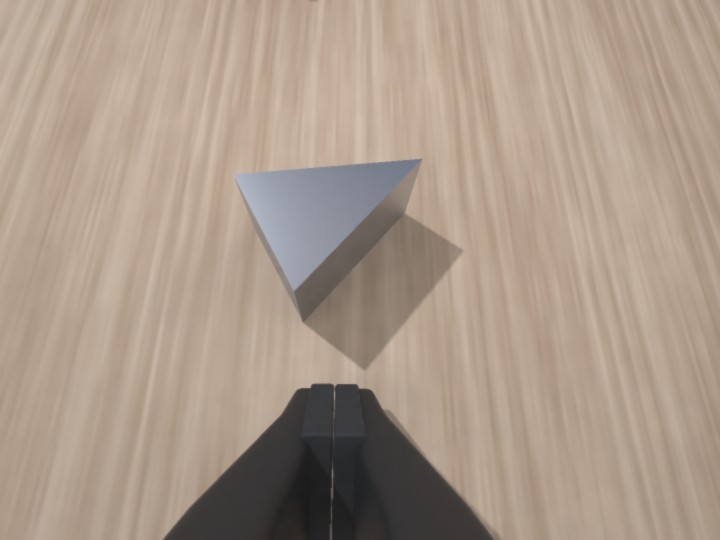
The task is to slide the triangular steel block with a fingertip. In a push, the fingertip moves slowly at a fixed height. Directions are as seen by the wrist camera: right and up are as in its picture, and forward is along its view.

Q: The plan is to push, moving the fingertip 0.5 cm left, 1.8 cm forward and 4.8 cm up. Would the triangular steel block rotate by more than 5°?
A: Yes.
